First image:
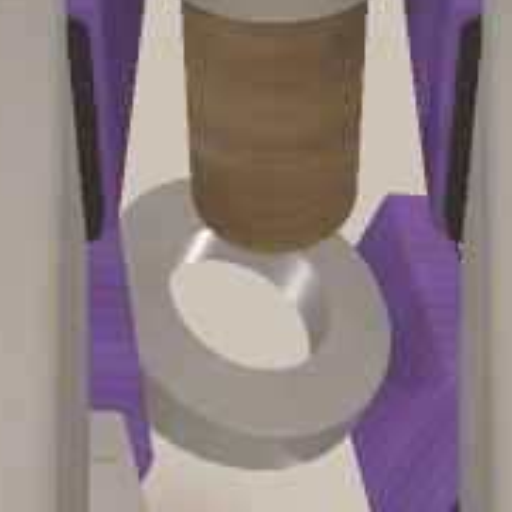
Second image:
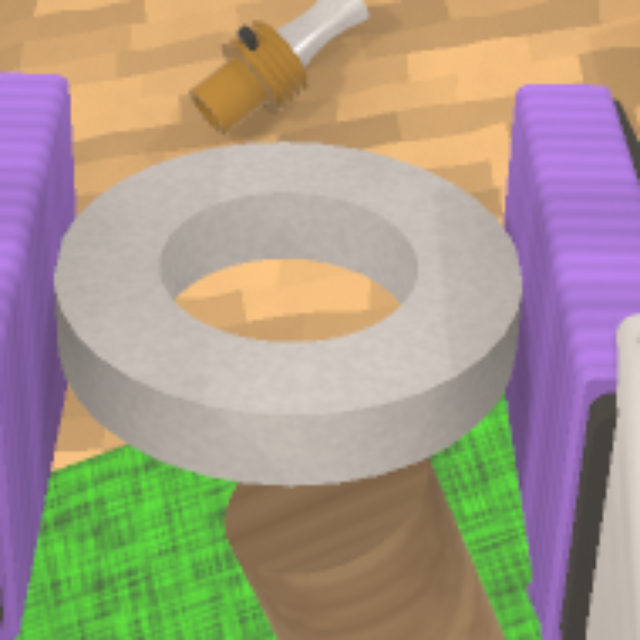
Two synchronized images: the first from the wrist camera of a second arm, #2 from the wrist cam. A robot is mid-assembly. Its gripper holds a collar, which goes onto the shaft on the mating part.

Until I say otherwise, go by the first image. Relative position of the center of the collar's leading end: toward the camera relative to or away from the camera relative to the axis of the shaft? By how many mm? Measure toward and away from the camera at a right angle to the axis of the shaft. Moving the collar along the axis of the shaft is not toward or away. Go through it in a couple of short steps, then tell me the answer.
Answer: The first image: leading end at (250, 294), shaft at (274, 184)
The second image: leading end at (287, 331), shaft at (325, 491)
Let g be the gap along the axis, d the offset away from the first image's camera, and s the offset to the right in the first image
s ≈ -2.7 mm
In the first image it looks 12.3 mm out along the axis: 0.62 g - 0.78 d - 0.01 s = 12.3
In the second image it looks 12.2 mm out along the axis: 0.78 g + 0.63 d + 0.06 s = 12.2
Solving: g = 17.4 mm, d = -1.9 mm
Answer: 1.9 mm toward
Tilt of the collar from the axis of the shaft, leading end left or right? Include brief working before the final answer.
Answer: Leading end at (250, 294)
10 mm back along its center line: (221, 347)
If it were straight, that would be at (251, 344)
The difference has a component of 29.6 px left
At about 8.41 px/mm, that's 29.6 / 8.41 = 3.5 mm
Its rear end leans asin(3.5 / 10) = 20° that way, so its leading end points right
Answer: Right
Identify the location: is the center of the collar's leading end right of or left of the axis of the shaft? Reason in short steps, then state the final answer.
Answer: Leading end at (250, 294), shaft at (274, 184)
Gap along the axis ≈ 17.4 mm
Pushed straight on, it lands at (249, 198)
Its miss has a component of 25.4 px left
Scale that way ≈ 9.25 px/mm
Offset = 25.4 / 9.25 = 2.7 mm
Answer: Left
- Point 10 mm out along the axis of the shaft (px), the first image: (274, 240)
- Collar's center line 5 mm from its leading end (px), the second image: (288, 279)
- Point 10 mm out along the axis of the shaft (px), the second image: (284, 402)
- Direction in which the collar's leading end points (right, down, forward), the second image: [-0.02, 0.87, 0.50]
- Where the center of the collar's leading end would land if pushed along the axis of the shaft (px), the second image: (360, 493)
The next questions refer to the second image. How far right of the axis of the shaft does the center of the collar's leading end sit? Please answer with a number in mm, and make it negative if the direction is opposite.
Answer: +2.6
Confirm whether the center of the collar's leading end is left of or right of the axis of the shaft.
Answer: Right
